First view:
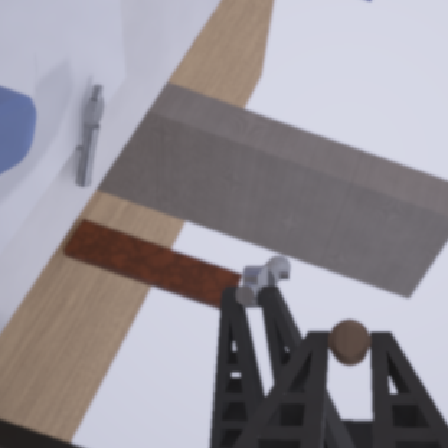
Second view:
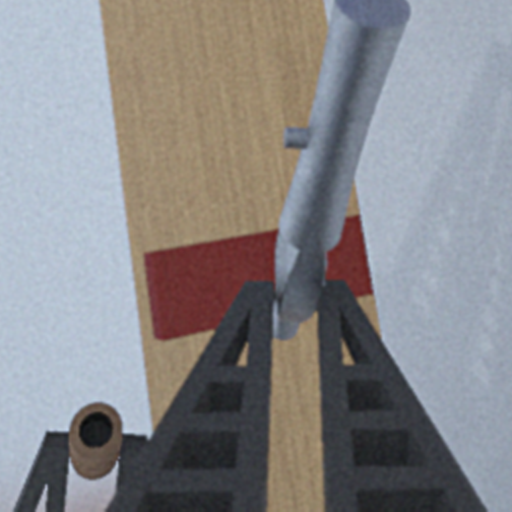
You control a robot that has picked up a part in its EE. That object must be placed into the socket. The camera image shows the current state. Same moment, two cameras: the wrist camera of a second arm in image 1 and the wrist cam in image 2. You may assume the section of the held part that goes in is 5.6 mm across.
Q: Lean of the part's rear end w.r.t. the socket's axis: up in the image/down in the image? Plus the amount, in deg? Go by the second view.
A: up, 16 degrees

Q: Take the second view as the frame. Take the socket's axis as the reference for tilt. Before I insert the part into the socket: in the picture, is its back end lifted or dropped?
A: Lifted

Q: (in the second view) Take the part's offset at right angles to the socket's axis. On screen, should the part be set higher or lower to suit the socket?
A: lower
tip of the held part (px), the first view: (244, 295)
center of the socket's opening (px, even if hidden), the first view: (350, 347)
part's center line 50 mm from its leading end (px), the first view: (270, 274)
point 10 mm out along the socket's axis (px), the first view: (350, 349)
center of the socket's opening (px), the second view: (96, 429)
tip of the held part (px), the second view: (282, 327)
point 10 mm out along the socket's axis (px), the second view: (96, 417)
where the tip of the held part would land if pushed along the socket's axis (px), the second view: (266, 352)
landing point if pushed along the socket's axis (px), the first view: (235, 286)

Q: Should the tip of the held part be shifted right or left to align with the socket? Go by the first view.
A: right

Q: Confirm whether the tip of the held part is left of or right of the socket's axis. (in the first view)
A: left
